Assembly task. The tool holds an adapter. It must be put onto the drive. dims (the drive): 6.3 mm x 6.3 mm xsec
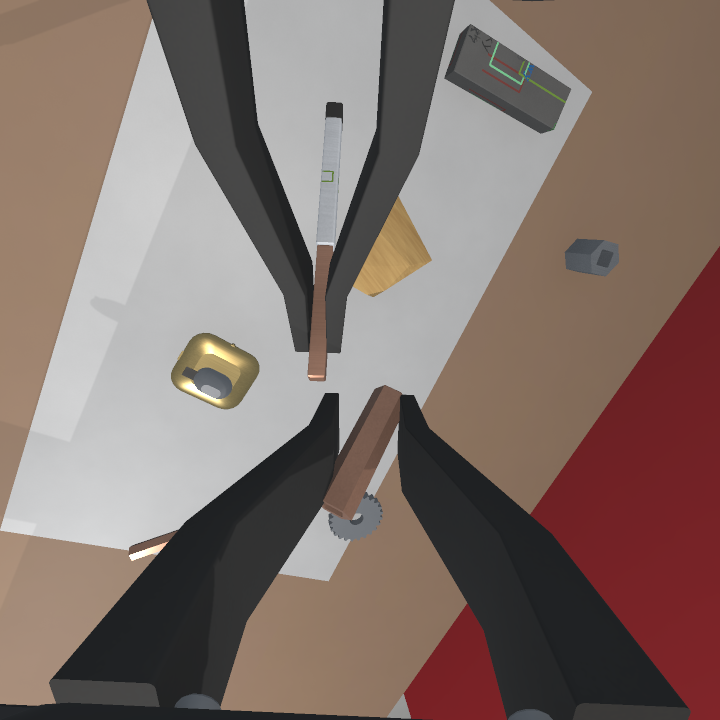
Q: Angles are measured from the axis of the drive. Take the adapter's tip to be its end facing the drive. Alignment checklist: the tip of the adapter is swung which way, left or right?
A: right

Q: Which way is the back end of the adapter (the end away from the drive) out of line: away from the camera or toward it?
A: Toward it

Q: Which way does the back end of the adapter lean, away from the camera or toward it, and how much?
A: Toward the camera, 16 degrees.

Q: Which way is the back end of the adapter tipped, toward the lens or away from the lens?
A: Toward the lens

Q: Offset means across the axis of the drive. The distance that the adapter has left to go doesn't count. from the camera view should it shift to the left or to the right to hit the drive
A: to the left

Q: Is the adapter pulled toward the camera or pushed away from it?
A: pushed
